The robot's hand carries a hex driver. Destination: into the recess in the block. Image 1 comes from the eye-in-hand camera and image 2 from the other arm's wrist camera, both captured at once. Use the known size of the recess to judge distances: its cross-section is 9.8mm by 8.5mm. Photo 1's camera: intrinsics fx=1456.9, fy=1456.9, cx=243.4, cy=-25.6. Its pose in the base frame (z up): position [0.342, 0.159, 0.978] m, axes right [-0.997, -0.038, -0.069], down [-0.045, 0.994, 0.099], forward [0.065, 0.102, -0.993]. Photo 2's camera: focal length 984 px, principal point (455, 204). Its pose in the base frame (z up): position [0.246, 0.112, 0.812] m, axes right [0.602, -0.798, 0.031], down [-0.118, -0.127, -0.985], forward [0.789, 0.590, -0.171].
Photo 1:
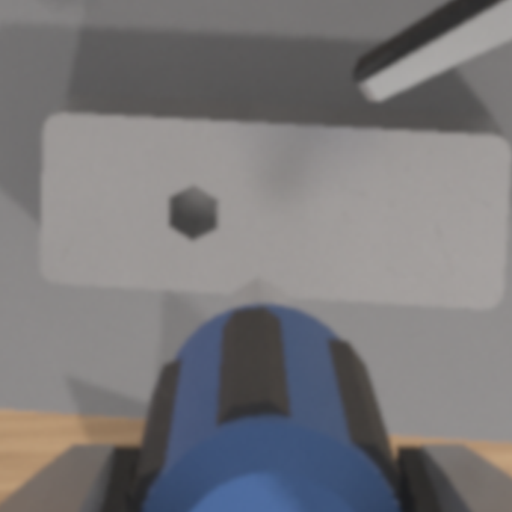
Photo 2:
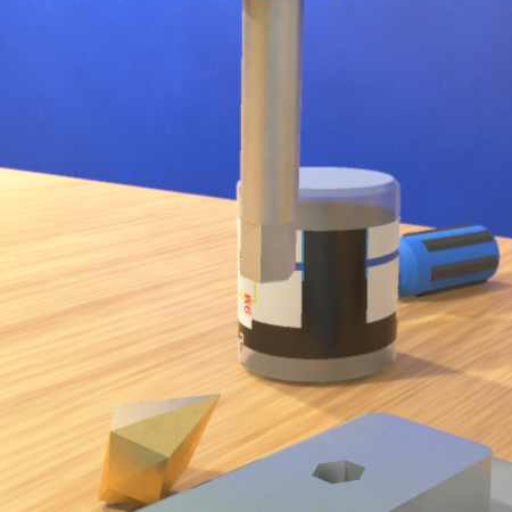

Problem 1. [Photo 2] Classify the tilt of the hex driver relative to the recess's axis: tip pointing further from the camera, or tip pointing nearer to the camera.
Further
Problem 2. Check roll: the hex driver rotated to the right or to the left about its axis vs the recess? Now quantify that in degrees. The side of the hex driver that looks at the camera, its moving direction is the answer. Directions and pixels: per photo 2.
Right, 2 degrees
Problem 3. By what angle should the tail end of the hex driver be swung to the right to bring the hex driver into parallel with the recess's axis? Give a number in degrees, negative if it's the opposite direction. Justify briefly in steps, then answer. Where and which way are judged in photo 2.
Tip at (268, 275)
30 mm back along its center line: (271, 90)
If it were straight, that would be at (267, 87)
The difference has a component of 5.1 px to the right
At about 6.62 px/mm, that's 5.1 / 6.62 = 0.8 mm
Its tail end leans asin(0.8 / 30) = 2° that way, so its tip points to the left
Final answer: -2
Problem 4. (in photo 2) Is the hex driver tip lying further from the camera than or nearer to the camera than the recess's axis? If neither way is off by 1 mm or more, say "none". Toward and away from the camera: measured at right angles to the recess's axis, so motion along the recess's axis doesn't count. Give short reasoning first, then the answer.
Photo 2: tip at (268, 275), recess at (338, 471)
Photo 1: tip at (259, 306), recess at (193, 213)
Let g be the gap along the axis, d the offset away from photo 2's camera, and s the offset to the right in photo 2
s ≈ -11.9 mm
In photo 2 it looks 30.7 mm out along the axis: 0.91 g + 0.42 d + 0.02 s = 30.7
In photo 1 it looks 8.9 mm out along the axis: 0.28 g + 0.87 d - 0.41 s = 8.9
Solving: g = 37.4 mm, d = -7.4 mm
Final answer: Nearer
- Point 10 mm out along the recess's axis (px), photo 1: (186, 228)
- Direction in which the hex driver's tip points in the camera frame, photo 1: [0.00, 0.00, 1.00]
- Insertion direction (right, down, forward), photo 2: [-0.03, 0.98, 0.17]
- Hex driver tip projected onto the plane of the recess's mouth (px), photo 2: (268, 493)
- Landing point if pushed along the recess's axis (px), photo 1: (272, 235)
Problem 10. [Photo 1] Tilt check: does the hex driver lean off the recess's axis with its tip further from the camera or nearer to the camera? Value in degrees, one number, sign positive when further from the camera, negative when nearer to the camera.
+7
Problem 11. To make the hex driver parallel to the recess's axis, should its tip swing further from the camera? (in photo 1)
No
